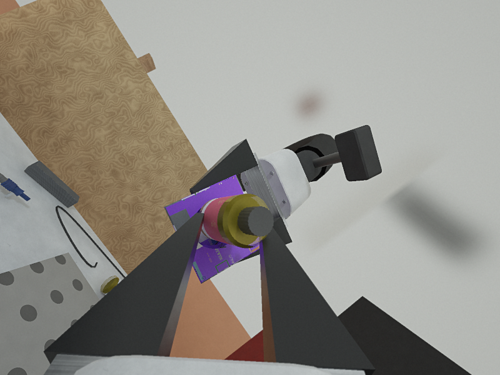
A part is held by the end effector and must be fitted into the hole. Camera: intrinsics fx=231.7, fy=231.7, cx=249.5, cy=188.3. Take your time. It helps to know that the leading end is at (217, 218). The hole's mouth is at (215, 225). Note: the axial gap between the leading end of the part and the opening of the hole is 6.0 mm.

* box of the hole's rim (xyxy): [192, 202, 237, 248]
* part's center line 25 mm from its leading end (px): (231, 219)
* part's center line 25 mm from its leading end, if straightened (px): (225, 220)
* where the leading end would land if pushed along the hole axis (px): (215, 218)
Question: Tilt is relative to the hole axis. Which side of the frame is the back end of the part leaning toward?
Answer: Right
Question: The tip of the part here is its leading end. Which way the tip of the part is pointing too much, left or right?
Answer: It points too much to the left.
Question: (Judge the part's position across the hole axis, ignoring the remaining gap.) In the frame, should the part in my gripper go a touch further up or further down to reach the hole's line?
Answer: down
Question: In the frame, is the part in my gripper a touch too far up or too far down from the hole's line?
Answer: up
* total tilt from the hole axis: 9 deg
